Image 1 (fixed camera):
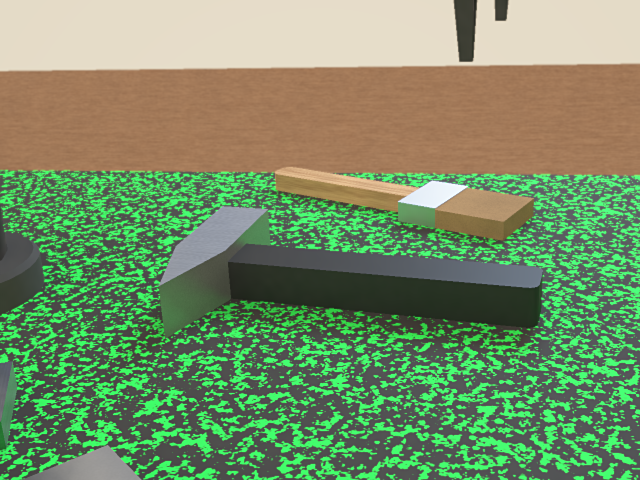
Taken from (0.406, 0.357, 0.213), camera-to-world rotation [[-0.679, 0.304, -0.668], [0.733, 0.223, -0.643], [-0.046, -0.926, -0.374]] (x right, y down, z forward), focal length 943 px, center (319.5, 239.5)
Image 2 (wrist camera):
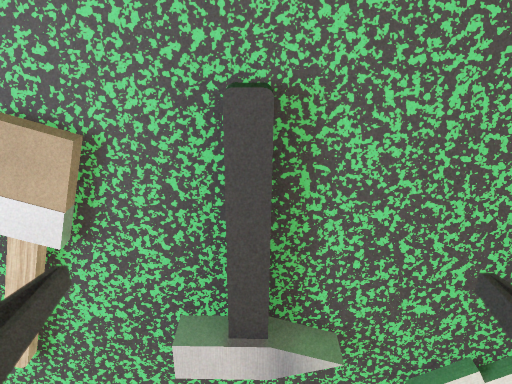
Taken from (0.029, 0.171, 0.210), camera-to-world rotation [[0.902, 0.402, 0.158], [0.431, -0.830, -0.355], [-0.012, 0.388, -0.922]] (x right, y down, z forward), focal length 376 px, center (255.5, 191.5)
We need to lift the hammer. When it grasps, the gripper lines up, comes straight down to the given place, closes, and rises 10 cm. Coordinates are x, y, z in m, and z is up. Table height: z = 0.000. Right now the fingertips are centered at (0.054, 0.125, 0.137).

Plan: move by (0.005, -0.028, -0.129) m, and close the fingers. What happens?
It swings in the fingers, since they grip too far from its center of mass.
